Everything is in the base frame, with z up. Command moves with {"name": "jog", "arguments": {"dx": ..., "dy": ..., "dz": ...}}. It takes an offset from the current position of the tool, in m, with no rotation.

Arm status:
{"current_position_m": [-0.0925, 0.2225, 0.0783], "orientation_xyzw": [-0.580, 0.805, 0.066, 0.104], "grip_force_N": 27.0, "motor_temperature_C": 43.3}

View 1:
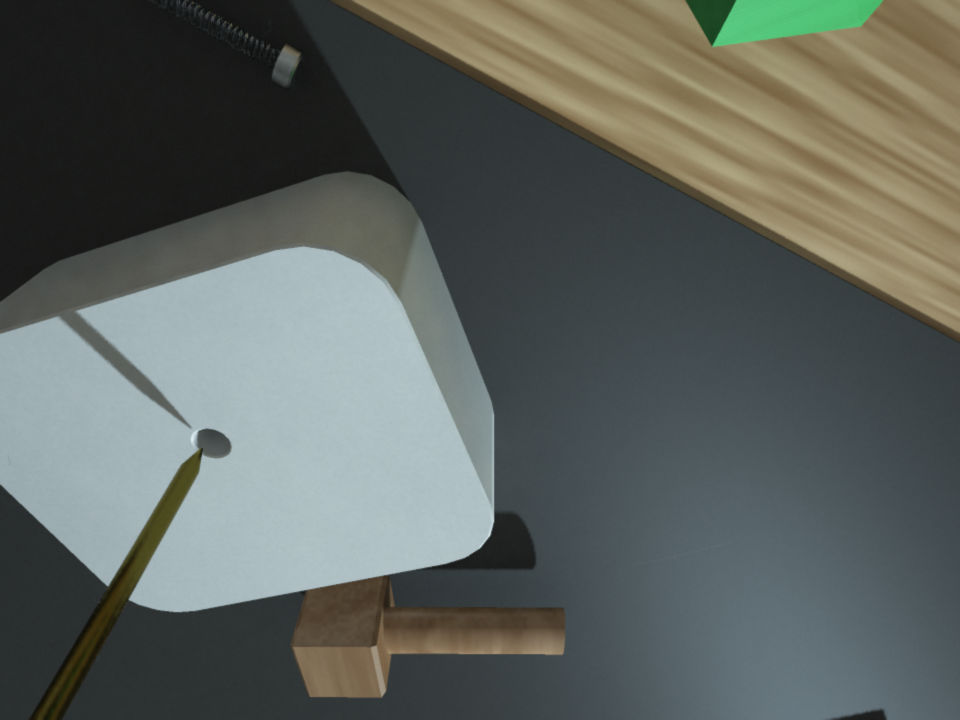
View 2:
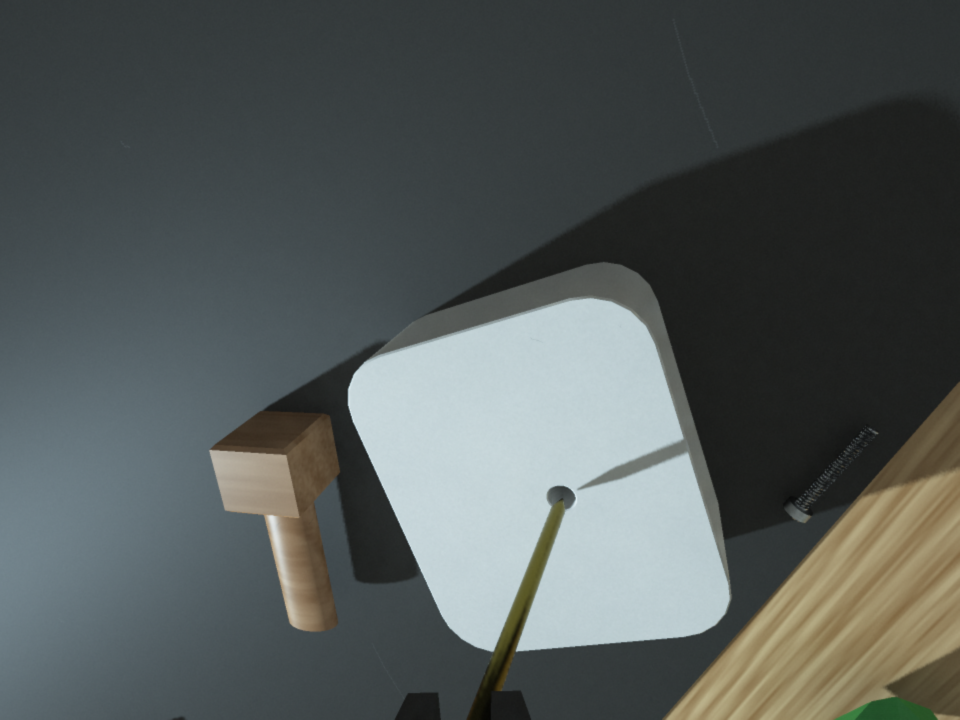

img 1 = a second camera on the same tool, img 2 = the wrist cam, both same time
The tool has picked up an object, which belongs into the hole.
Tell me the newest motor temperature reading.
43.3 C

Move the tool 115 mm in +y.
{"name": "jog", "arguments": {"dx": 0.0000, "dy": 0.1150, "dz": 0.0000}}
